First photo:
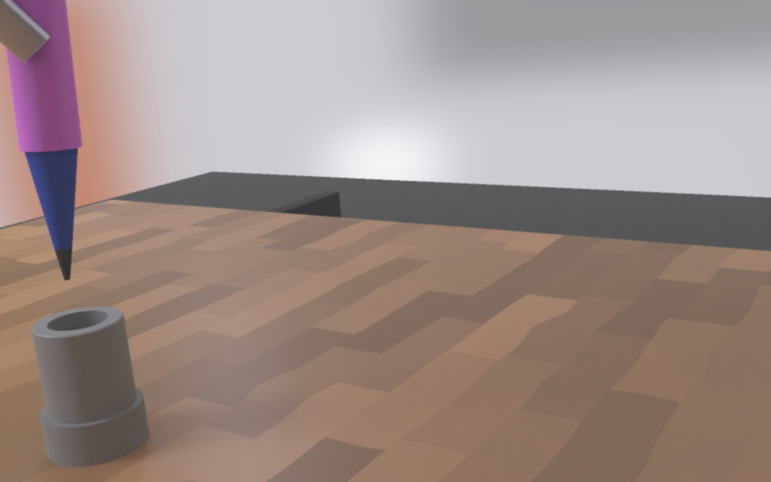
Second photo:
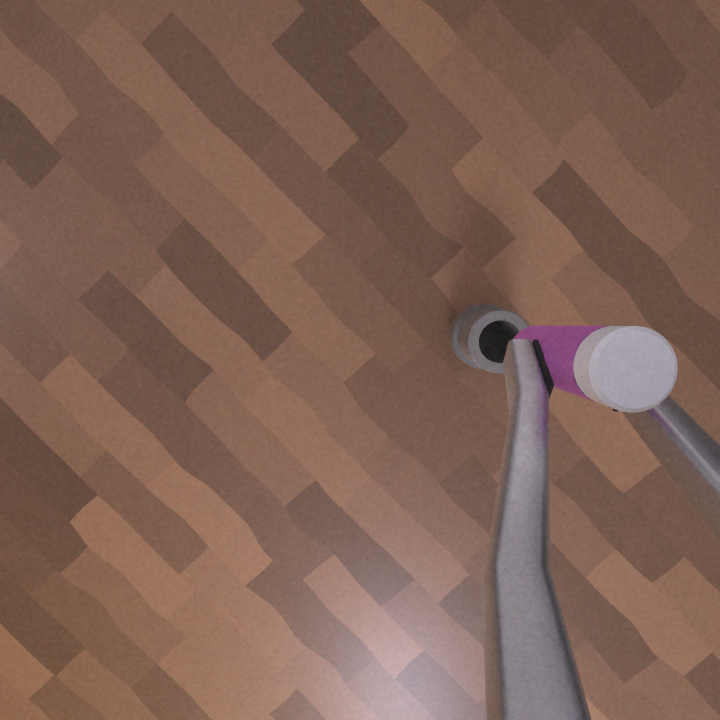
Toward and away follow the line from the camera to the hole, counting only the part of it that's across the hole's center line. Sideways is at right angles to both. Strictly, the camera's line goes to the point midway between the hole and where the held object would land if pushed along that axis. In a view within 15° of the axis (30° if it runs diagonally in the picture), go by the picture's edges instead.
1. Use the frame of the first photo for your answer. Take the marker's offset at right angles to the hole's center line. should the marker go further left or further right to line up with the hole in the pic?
further right

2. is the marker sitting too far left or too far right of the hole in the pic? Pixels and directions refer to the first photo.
too far left

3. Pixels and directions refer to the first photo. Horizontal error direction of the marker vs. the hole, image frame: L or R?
L

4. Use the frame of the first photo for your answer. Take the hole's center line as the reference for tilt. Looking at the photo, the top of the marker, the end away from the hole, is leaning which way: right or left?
right

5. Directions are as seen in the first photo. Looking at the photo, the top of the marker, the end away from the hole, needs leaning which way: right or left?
left

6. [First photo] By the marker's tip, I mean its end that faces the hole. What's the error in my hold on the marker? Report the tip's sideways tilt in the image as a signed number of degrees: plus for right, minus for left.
-2.8°
